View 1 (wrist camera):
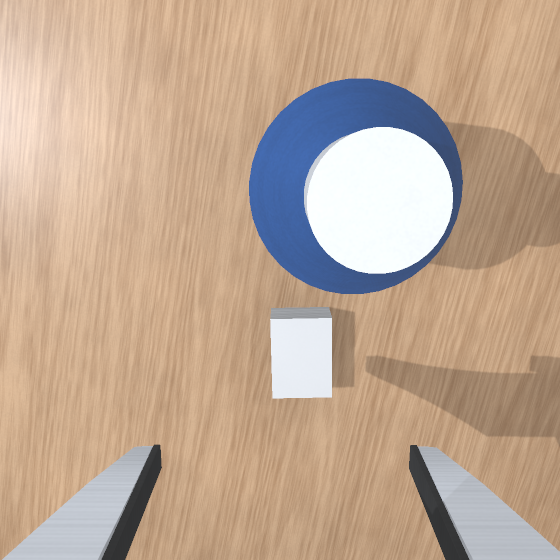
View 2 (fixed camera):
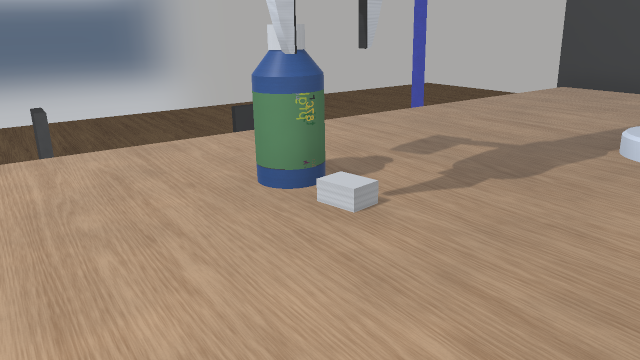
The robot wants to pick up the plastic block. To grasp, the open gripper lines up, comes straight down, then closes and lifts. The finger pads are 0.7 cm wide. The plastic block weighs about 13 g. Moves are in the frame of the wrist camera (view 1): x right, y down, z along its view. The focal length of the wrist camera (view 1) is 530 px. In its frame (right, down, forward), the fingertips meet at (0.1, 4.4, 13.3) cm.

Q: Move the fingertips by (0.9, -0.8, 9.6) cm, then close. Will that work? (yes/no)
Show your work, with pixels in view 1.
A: Open fingertips: (232, 364) and (376, 364)
Their height above the table: 0.7 cm
Way in: clear.
The fingers overlap it by 0.9 cm from their tips.
Width at the pads: 2.4 cm
Once gripped, the pads press on it head-on.
Weight: about 13 g
Center of mass: (301, 351), 0.6 cm horizontally from the middle of where it's gripped
The pads can hold that.
Answer: yes
